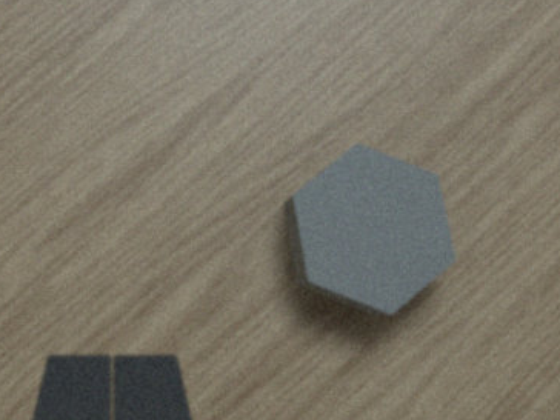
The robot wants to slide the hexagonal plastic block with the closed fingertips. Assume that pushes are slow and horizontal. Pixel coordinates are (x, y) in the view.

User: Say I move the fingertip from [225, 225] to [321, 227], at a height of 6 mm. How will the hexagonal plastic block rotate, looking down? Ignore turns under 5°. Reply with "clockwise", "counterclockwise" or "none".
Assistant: none
